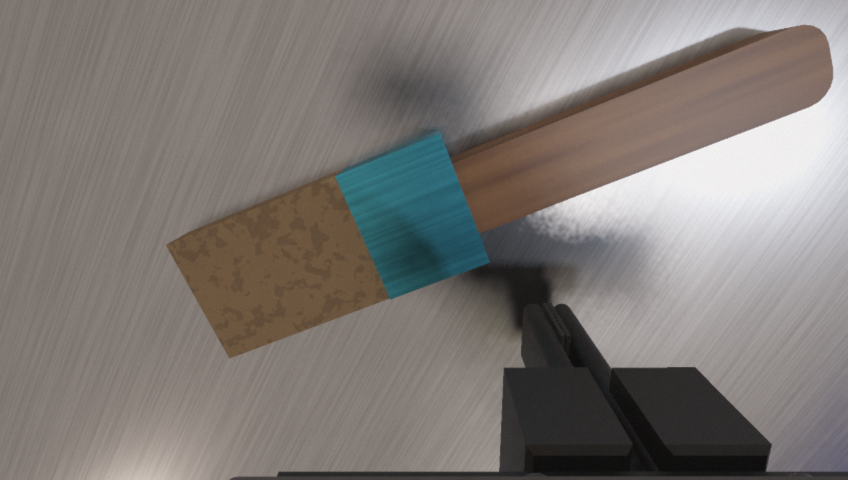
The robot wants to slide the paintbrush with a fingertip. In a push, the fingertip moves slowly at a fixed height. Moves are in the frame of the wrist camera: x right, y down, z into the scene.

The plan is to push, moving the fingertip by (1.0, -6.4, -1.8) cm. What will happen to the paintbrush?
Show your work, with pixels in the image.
The push goes from (545, 332) to (610, 61).
In the image, it goes mostly up.
The center of mass is at (456, 197).
The push's line passes right of the center of mass.
Pushing up, right of the center of mass, turns it counterclockwise.
Answer: It slides, and turns counterclockwise by about 20° (seen from above).

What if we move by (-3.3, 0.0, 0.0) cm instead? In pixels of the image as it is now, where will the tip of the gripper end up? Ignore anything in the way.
(419, 332)
